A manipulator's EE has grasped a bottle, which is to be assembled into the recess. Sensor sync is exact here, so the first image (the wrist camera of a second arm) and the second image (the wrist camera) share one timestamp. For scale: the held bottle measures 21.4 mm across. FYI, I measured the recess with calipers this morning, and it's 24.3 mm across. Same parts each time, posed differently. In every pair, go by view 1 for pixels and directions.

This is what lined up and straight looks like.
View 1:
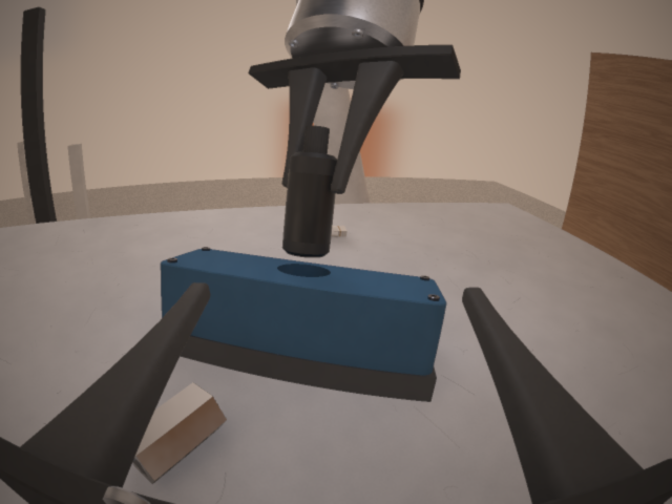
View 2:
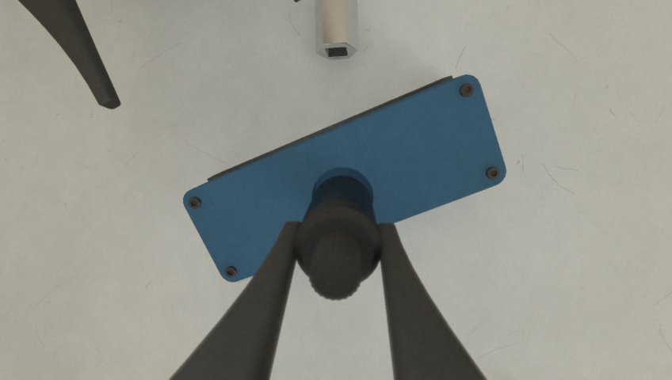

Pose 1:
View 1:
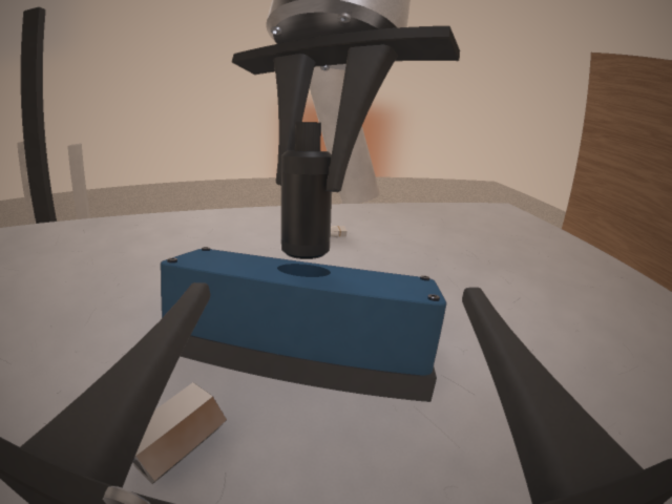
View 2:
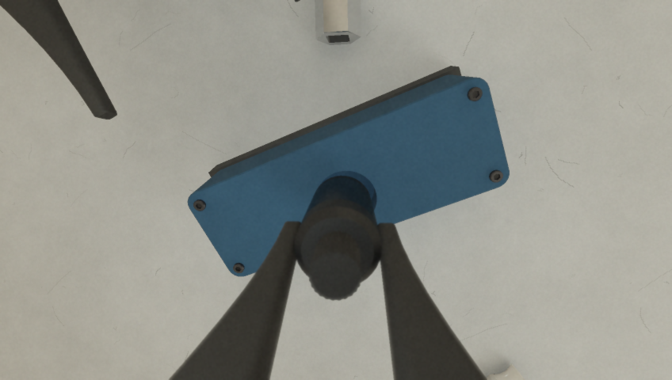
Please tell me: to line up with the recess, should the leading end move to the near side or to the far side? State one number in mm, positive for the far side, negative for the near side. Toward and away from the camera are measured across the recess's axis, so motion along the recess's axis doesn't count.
2.8

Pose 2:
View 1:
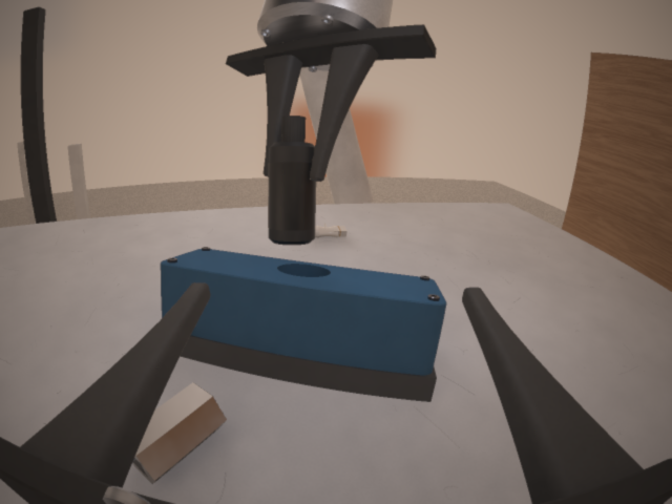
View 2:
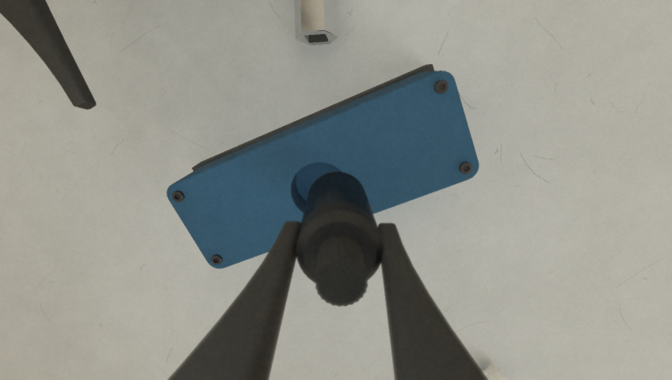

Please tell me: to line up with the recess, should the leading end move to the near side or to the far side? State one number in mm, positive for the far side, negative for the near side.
-3.0

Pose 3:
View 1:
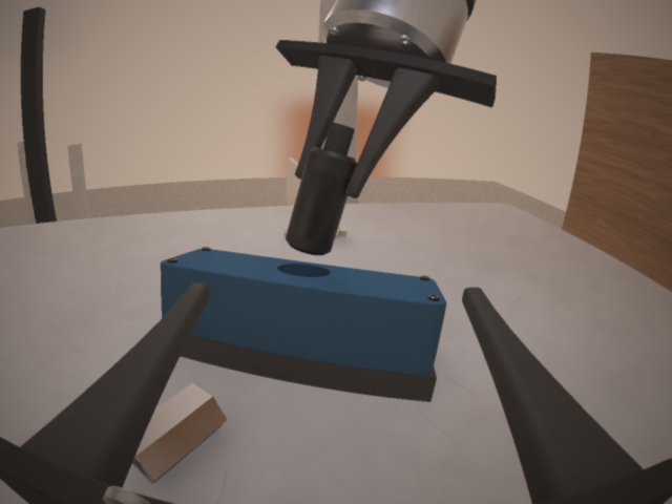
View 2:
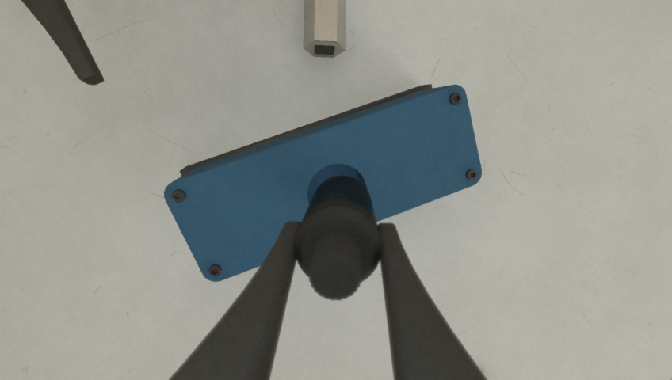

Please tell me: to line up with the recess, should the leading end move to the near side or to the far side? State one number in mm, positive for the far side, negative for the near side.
-0.9

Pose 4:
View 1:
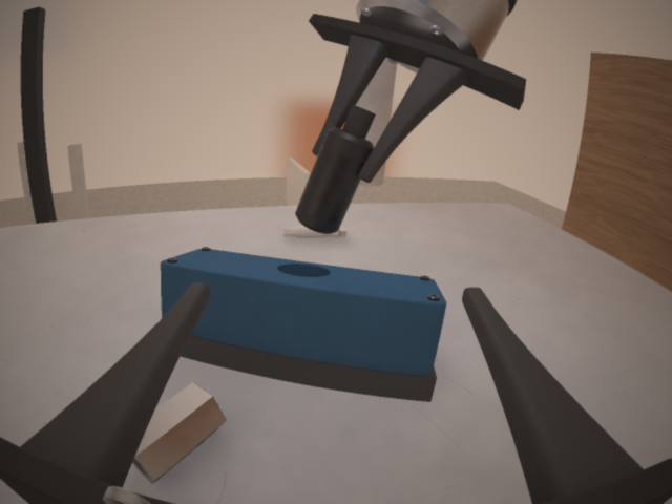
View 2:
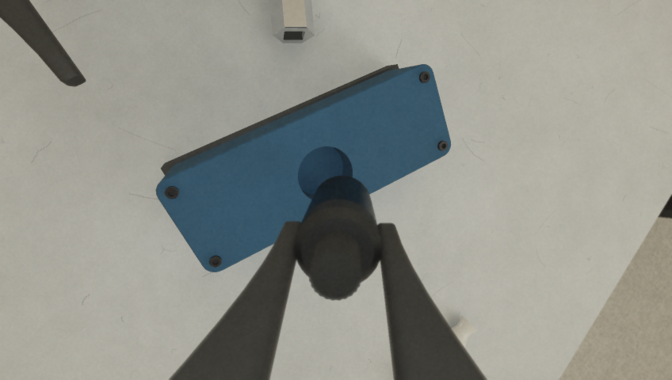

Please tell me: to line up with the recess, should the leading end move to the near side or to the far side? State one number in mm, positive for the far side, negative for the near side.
-5.3
